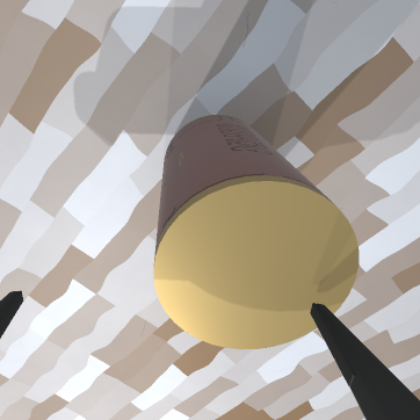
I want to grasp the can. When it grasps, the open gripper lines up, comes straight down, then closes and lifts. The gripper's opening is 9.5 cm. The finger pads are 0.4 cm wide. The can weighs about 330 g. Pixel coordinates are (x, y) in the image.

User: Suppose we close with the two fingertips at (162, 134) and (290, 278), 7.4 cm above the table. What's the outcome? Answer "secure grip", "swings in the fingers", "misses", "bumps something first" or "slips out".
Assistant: secure grip
